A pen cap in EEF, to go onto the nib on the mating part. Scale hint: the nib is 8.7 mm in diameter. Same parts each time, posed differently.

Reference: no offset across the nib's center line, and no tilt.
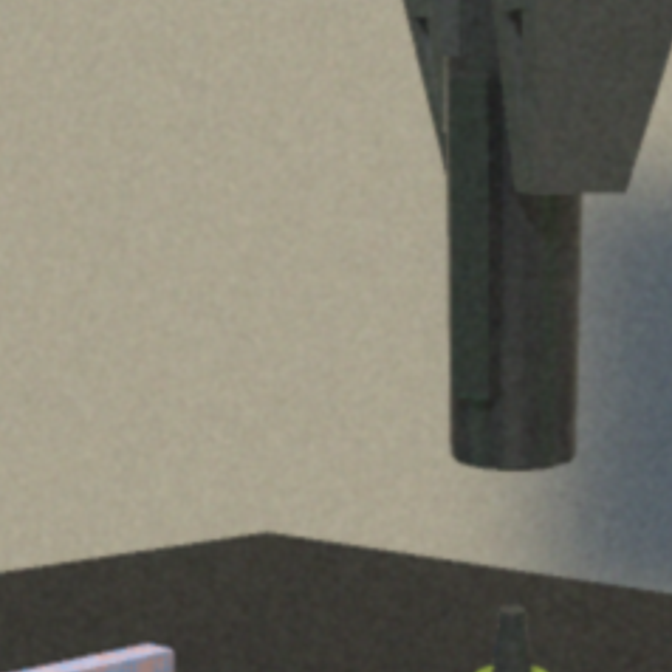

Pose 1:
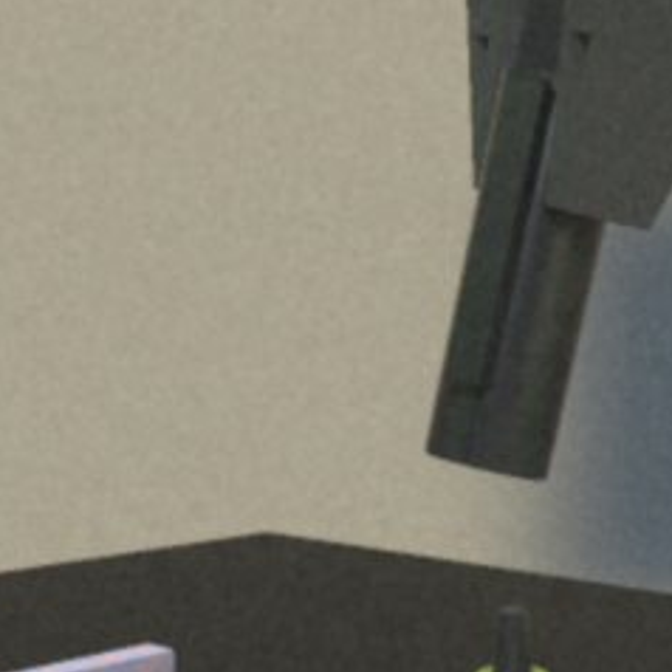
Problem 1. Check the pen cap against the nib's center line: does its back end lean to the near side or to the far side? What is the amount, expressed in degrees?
far side, 11°
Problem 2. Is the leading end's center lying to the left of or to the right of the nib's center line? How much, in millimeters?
left, 3 mm
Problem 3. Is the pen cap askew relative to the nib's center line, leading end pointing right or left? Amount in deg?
left, 13°
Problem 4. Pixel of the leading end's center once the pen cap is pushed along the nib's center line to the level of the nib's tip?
(485, 609)
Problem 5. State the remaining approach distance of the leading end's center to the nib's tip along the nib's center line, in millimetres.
14 mm

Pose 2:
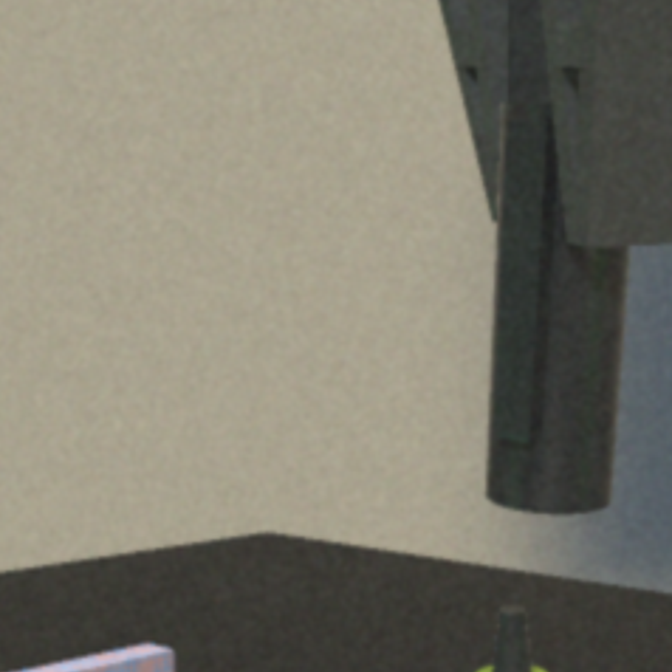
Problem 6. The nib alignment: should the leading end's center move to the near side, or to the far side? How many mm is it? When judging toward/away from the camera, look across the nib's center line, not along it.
far side, 2 mm
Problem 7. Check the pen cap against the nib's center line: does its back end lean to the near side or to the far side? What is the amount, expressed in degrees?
far side, 3°
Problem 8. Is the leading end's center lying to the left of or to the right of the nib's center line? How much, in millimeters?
right, 3 mm
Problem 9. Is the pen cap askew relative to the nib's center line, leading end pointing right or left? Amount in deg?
left, 3°
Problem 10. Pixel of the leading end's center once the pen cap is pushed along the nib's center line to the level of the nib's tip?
(546, 615)
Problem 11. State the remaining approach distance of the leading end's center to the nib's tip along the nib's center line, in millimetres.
12 mm

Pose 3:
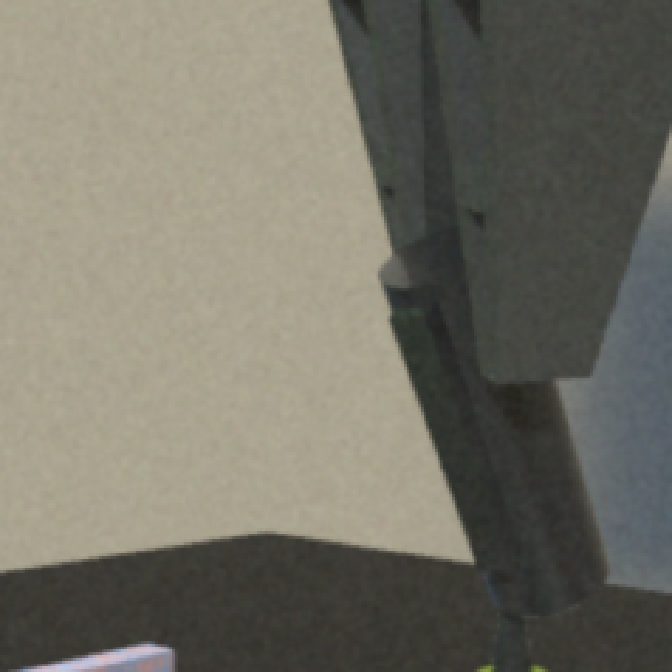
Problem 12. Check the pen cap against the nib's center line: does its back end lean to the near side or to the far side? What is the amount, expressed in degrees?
near side, 14°
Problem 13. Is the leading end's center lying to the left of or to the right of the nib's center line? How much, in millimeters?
right, 4 mm
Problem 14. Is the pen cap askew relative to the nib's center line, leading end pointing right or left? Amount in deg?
right, 16°
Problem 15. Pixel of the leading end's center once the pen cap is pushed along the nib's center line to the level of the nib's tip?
(550, 609)
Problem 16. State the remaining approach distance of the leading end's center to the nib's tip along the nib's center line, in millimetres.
3 mm

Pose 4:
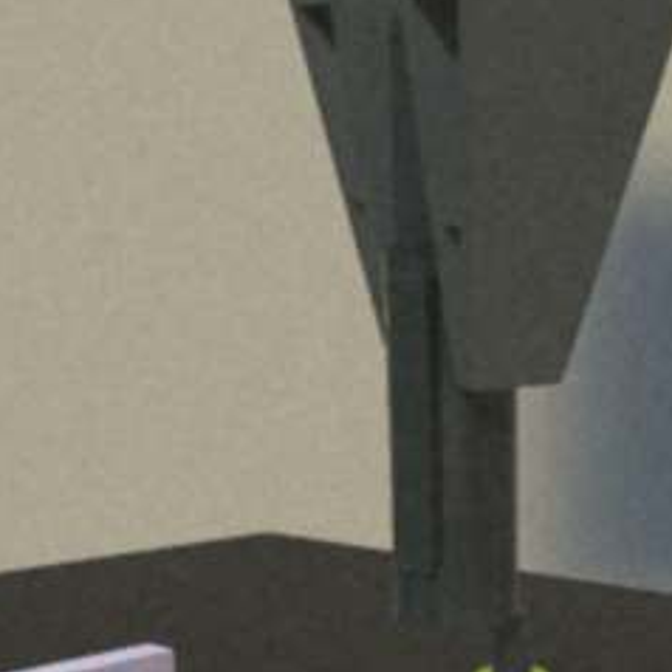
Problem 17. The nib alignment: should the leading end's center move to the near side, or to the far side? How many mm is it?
far side, 2 mm
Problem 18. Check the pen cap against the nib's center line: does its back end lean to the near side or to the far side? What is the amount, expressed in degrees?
0°
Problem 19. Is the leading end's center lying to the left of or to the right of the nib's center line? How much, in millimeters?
left, 6 mm
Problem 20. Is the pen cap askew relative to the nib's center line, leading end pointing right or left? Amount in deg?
0°
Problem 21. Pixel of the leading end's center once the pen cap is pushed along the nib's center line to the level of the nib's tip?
(456, 616)
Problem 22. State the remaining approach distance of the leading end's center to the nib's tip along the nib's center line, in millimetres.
0 mm

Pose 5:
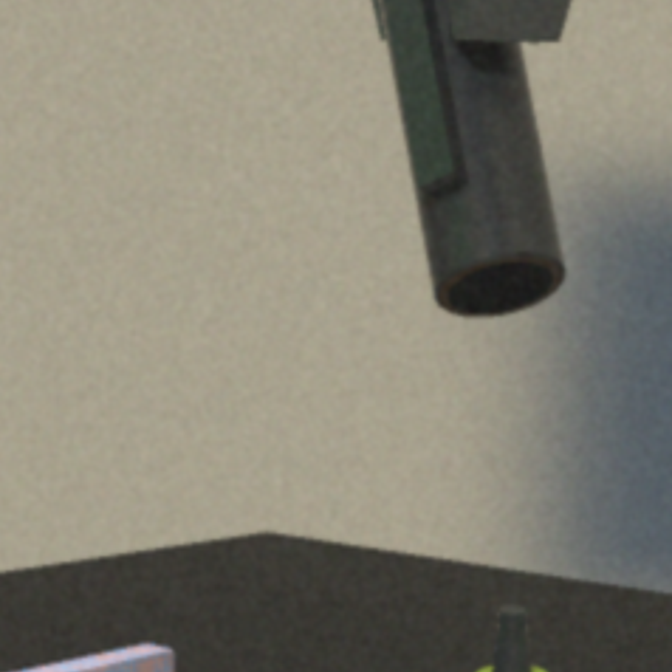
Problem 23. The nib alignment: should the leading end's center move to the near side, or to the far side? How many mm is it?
far side, 1 mm
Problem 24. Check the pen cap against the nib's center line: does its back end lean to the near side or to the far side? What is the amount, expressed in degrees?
far side, 33°
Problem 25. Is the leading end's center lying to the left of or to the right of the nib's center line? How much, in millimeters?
left, 1 mm
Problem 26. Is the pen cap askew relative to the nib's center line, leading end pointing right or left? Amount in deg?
right, 11°
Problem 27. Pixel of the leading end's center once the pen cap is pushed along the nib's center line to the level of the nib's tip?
(500, 614)
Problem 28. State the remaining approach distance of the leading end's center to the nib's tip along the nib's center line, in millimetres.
31 mm

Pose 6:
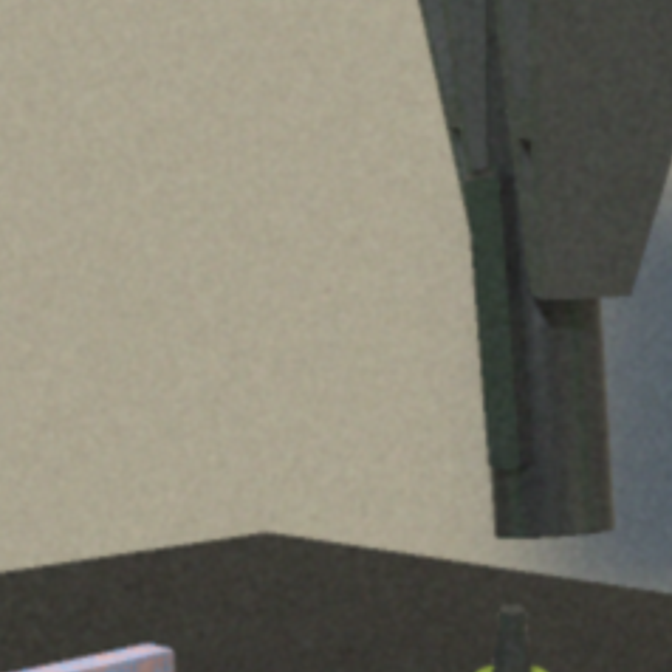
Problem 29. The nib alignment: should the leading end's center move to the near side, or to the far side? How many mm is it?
near side, 3 mm
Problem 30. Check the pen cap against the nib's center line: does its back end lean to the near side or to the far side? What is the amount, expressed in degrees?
far side, 14°
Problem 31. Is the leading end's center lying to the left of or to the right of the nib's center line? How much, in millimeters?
right, 4 mm
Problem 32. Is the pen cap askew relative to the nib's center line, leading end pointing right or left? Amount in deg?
right, 5°
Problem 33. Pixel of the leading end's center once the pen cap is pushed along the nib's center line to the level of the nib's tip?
(553, 599)
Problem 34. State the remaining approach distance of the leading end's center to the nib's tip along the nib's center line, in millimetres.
7 mm

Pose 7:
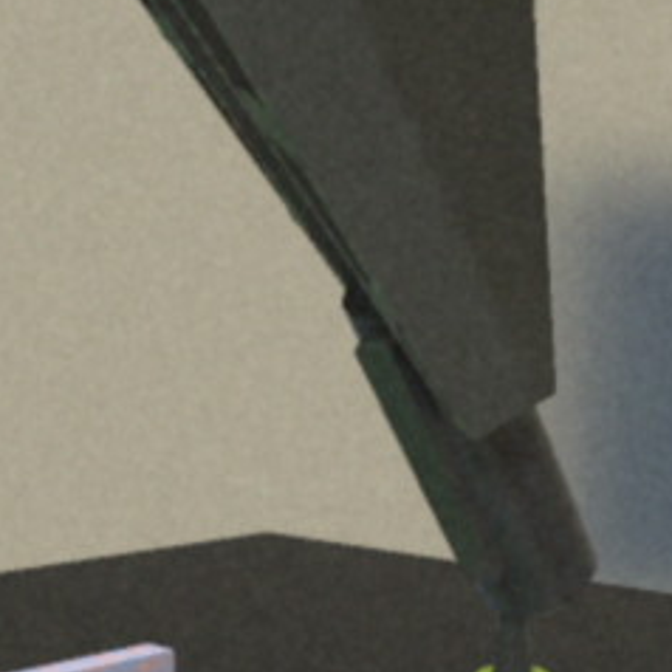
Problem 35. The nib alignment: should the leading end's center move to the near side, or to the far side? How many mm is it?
near side, 1 mm
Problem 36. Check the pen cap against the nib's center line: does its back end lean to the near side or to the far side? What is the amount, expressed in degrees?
near side, 20°
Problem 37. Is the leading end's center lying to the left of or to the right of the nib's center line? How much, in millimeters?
right, 3 mm
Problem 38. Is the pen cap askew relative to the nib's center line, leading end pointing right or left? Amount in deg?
right, 20°
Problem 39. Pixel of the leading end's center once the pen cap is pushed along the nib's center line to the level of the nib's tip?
(540, 605)
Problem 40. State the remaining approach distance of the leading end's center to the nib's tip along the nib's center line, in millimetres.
3 mm
